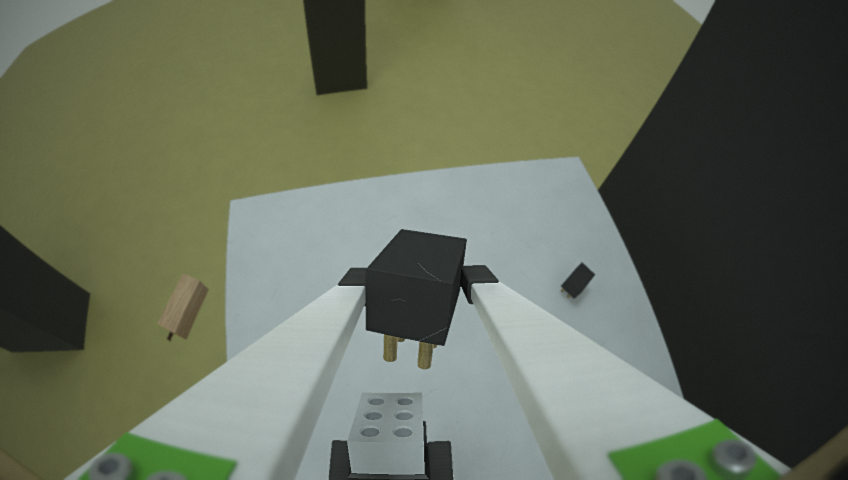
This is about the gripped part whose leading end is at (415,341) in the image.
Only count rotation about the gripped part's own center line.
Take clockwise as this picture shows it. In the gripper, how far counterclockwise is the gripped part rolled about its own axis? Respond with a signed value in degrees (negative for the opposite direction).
-13.7

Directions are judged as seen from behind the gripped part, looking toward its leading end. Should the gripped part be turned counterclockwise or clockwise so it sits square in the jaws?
Counterclockwise

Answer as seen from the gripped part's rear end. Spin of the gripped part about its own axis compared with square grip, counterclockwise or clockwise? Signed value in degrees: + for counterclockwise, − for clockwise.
-13.7
